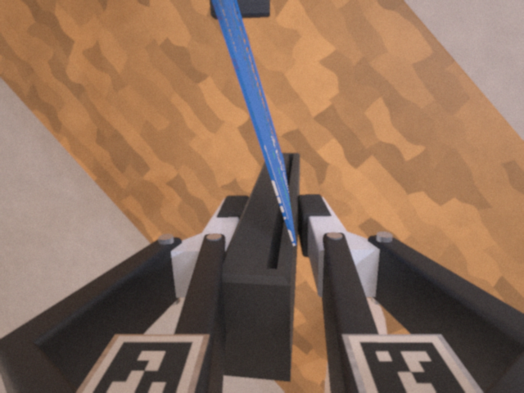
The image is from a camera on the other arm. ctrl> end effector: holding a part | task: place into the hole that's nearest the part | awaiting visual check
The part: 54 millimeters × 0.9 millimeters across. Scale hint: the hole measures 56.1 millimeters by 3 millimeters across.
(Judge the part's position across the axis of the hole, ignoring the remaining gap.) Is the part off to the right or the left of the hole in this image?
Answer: The right
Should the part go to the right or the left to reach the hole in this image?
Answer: The left
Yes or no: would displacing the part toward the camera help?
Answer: Yes
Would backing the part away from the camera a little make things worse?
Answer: Yes
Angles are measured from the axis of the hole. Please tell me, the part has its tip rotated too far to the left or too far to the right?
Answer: Too far to the right.
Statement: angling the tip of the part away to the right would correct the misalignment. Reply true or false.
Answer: false
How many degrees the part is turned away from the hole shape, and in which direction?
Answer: 6° counterclockwise
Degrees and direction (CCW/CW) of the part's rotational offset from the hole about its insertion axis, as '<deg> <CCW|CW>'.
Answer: 6 CCW
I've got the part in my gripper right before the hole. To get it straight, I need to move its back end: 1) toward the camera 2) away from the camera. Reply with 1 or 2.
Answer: 2
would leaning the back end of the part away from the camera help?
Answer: yes
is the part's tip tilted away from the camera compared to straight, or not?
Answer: yes
